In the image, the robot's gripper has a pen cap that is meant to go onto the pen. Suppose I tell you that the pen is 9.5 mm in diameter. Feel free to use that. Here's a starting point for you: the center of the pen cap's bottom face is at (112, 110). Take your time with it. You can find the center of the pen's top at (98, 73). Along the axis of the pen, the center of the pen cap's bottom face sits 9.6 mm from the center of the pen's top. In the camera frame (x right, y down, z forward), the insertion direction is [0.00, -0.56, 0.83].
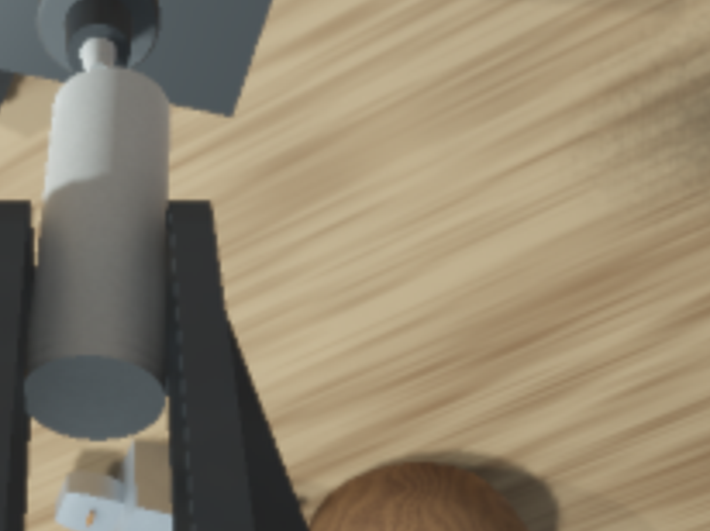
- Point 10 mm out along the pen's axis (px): (98, 112)
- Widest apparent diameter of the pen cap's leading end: 116 px
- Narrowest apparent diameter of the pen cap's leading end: 87 px
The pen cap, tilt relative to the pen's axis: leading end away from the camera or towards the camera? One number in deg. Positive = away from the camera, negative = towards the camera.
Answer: -12
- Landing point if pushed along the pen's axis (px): (111, 73)
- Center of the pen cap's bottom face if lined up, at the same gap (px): (98, 110)
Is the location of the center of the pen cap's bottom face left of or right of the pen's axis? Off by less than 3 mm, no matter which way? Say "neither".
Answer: neither
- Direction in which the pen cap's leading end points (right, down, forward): [0.05, -0.71, 0.70]
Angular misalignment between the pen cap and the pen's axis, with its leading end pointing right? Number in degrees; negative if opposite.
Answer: 3
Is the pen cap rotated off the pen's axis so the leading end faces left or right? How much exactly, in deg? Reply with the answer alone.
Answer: Right, 3 deg
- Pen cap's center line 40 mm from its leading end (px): (94, 376)
